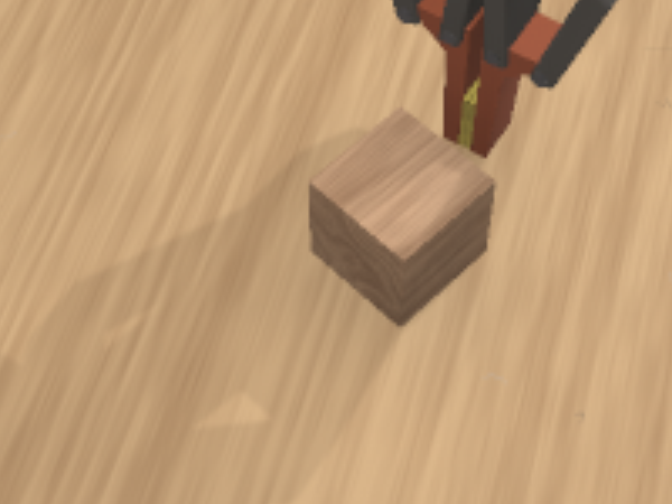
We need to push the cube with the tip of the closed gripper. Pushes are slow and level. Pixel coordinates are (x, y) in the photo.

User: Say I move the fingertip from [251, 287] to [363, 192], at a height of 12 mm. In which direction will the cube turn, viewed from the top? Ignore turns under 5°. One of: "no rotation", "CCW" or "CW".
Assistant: CW
